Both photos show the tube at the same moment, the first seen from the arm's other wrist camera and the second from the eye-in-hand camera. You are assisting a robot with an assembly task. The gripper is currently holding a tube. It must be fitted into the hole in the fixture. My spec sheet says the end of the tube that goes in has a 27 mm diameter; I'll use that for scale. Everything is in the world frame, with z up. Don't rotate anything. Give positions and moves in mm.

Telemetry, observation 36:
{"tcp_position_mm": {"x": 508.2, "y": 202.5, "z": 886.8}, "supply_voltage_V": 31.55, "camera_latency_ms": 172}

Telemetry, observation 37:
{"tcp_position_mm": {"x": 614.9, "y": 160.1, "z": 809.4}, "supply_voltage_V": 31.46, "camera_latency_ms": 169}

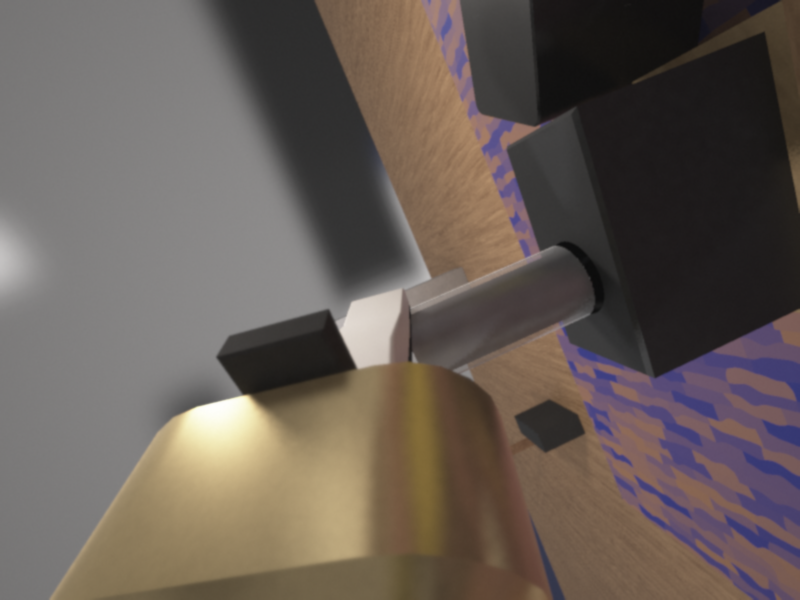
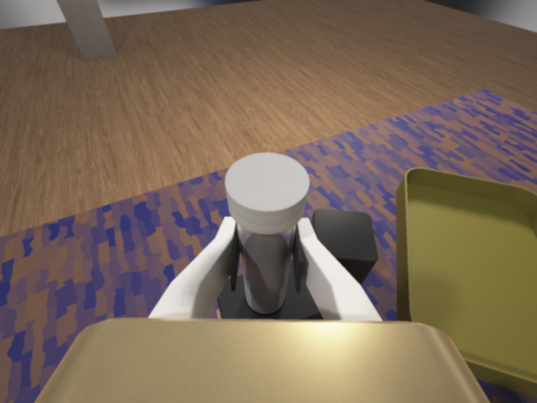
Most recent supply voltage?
31.46 V

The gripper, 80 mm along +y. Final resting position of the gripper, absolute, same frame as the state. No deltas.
{"x": 614.9, "y": 240.1, "z": 809.4}

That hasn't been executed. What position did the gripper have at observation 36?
{"x": 508.2, "y": 202.5, "z": 886.8}
